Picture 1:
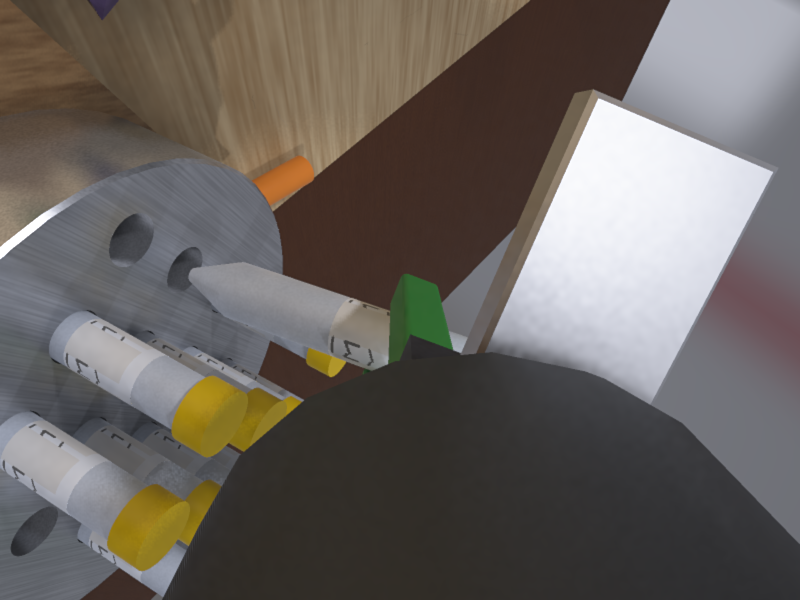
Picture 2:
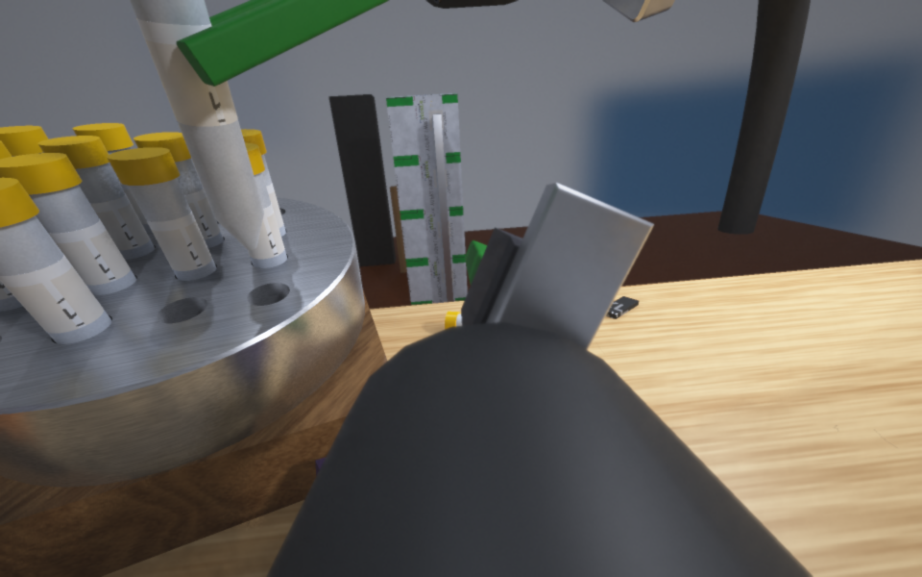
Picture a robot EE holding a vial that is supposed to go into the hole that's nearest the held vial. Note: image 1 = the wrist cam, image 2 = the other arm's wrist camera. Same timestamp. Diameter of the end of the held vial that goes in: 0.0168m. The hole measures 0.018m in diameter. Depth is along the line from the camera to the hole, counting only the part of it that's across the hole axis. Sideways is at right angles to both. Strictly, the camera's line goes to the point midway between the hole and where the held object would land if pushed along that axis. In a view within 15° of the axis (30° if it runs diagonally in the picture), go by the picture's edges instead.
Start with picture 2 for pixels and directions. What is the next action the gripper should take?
Tilt the vial's rear end 7 degrees away from the camera, pivoting on its tip. Move the vial 0.9 mm toward the camera. Then guide it straight in.
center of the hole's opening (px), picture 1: (132, 240)
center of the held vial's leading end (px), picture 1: (193, 274)
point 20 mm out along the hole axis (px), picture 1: (183, 266)
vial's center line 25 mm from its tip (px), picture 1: (265, 300)
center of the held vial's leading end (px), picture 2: (251, 247)
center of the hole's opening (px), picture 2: (268, 293)
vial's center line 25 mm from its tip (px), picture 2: (232, 190)
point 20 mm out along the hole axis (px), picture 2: (255, 255)
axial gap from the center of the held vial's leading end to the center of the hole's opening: 23.7 mm
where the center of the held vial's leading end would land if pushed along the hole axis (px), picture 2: (267, 292)
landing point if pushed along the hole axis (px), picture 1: (131, 243)
